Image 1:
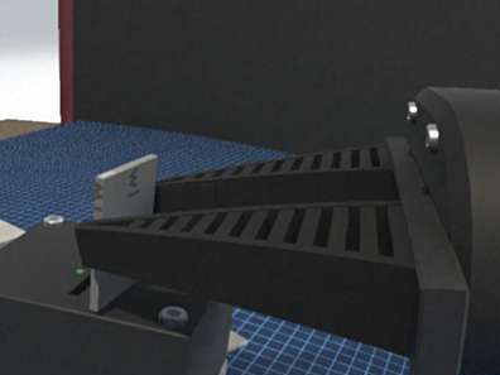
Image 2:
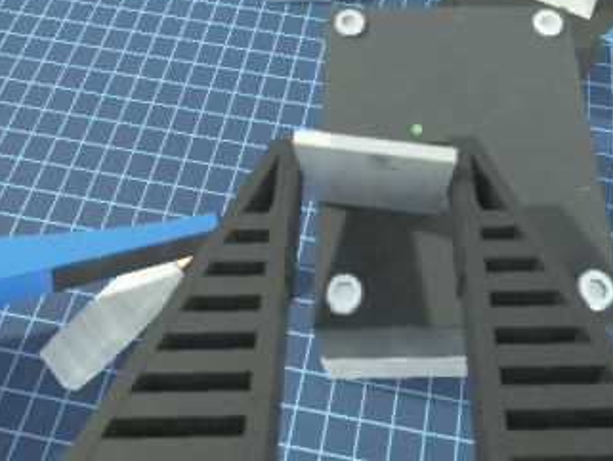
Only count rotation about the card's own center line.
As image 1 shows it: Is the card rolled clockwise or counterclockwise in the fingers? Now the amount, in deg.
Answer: Clockwise, 7.5°
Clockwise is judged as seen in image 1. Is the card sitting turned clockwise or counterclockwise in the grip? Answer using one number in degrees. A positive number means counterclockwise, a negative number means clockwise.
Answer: -7.5
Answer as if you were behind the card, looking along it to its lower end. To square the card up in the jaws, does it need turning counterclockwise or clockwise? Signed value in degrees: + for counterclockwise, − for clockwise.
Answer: +7.5
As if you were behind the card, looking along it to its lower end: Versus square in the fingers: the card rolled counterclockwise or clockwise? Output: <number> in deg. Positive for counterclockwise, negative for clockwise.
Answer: -7.5
